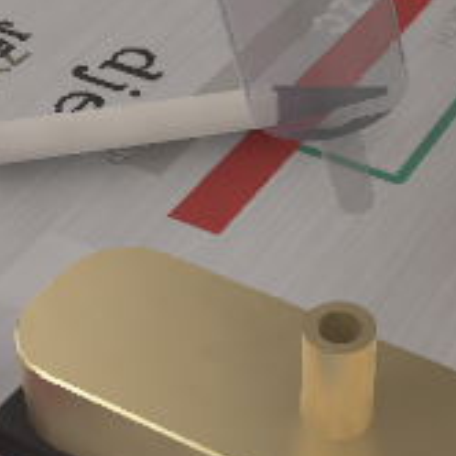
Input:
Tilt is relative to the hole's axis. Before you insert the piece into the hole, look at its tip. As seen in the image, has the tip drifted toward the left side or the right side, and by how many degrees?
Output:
The right side, 13.1 degrees
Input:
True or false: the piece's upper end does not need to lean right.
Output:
false
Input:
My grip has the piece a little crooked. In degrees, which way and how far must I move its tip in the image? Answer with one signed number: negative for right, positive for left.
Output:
13.1°
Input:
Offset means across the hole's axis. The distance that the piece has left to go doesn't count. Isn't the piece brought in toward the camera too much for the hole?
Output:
Yes
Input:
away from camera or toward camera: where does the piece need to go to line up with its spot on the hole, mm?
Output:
away from camera, 1.3 mm
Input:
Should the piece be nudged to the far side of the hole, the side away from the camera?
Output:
Yes
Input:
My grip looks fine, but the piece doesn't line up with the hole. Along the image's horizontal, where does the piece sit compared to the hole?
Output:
To the right of it.
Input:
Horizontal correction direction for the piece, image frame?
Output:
left
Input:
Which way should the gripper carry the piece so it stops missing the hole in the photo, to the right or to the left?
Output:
It should carry it to the left.
